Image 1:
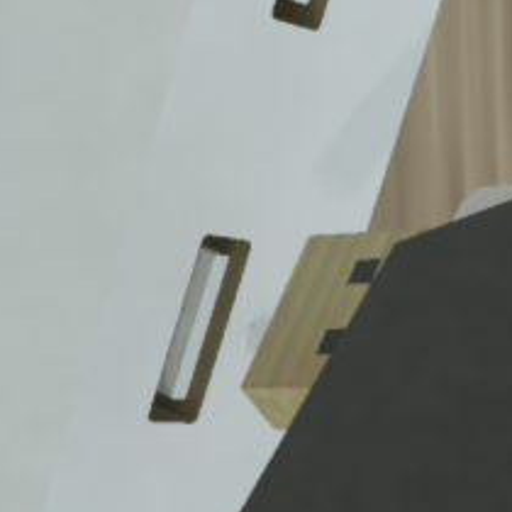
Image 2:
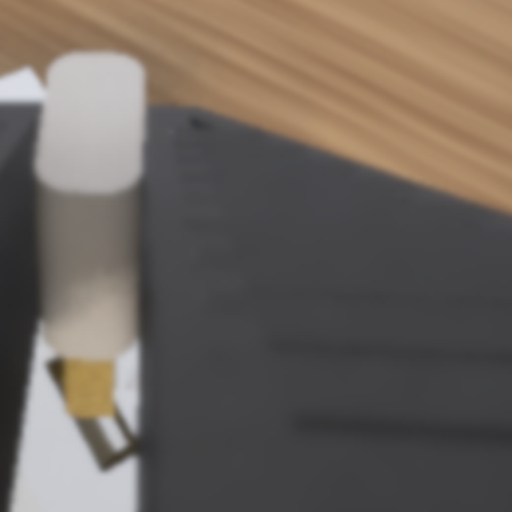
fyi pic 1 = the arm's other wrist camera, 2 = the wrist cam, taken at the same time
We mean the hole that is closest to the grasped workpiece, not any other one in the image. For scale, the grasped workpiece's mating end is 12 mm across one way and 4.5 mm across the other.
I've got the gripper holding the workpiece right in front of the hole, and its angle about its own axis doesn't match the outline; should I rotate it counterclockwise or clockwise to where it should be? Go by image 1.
Rotate it 35° counterclockwise.
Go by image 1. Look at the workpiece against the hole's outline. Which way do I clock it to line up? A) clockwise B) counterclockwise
B
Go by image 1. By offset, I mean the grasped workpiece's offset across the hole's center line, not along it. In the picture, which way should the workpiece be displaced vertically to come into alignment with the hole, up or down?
Down
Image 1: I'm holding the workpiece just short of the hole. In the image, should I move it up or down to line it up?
down
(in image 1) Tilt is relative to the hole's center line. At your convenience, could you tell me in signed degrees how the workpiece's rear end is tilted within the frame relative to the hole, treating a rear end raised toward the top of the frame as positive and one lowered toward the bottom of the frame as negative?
+21°
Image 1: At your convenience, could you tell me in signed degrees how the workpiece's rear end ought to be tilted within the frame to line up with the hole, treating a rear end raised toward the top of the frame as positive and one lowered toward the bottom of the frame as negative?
-21°
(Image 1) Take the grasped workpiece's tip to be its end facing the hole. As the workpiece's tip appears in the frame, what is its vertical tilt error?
Tip tilted down
